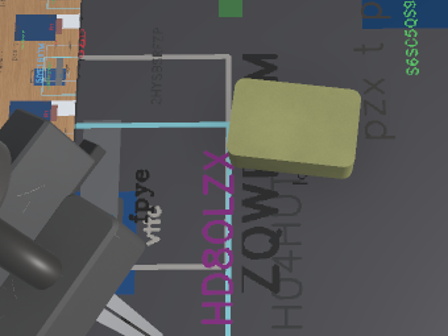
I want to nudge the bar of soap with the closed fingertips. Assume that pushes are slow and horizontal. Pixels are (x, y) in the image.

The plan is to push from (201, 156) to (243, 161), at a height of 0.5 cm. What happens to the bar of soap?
It slides, and turns counterclockwise by about 5° (seen from above).
